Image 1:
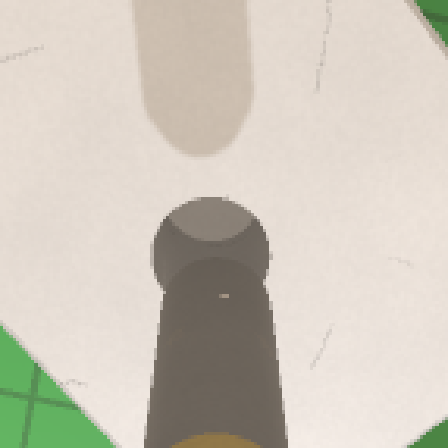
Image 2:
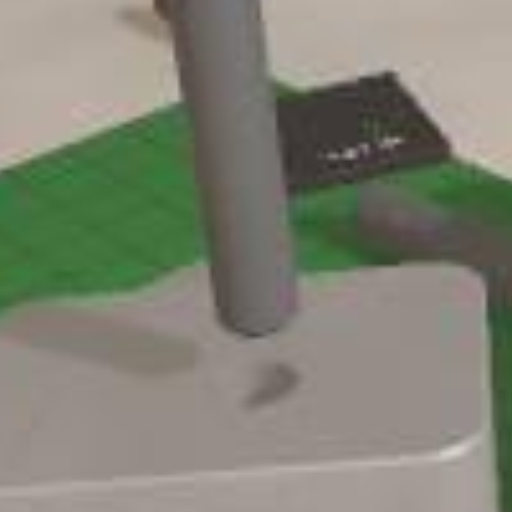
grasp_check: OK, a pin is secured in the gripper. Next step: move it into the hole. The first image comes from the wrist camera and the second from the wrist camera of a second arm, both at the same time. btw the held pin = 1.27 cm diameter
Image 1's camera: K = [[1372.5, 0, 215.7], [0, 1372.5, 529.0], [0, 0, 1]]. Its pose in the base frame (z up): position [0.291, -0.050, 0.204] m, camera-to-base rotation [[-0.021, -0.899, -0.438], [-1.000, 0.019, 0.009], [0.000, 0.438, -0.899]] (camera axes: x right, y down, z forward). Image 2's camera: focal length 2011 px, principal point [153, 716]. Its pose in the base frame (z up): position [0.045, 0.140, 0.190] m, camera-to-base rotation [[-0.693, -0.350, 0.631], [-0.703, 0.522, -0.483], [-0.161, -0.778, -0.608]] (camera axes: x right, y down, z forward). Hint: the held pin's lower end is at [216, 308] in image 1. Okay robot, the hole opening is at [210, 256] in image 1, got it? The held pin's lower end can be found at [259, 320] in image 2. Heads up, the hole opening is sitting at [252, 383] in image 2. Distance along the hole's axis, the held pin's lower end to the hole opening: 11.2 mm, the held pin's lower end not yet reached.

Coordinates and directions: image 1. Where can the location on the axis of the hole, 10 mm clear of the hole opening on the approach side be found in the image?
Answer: [210, 279]
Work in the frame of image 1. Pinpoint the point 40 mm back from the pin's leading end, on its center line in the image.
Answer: [216, 438]
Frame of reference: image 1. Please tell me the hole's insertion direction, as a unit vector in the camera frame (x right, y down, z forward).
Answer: [0.00, -0.44, 0.90]
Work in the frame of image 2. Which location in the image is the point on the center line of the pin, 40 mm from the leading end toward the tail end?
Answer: [221, 61]
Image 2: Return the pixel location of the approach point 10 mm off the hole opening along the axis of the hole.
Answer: [243, 325]
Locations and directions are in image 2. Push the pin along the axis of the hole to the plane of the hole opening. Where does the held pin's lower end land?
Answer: [269, 386]
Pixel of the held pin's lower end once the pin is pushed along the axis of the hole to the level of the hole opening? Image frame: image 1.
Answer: [216, 281]
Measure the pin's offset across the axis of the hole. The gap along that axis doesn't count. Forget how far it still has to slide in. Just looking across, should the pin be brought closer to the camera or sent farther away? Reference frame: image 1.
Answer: closer
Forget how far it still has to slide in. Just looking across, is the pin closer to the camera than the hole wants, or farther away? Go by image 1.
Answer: farther away
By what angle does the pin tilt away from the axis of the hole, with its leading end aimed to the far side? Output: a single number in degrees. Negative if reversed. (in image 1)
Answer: 0
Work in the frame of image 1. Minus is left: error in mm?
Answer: 0.7 mm
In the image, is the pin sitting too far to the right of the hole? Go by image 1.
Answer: Yes
